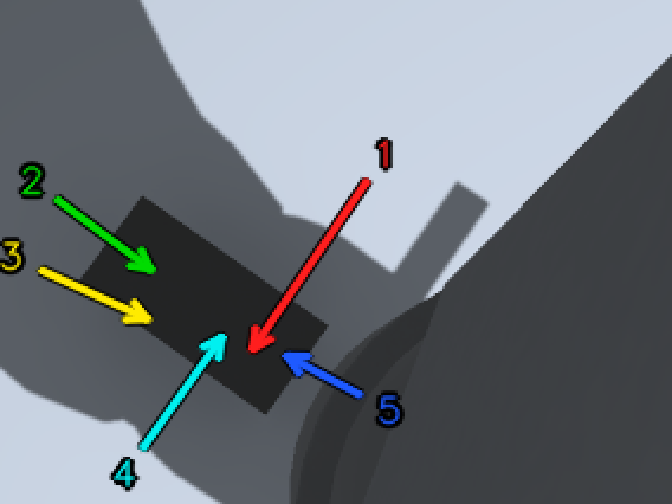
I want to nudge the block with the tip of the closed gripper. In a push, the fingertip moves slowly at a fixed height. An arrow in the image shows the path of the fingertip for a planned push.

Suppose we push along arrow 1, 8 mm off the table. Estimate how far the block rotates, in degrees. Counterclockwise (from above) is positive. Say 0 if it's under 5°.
-42
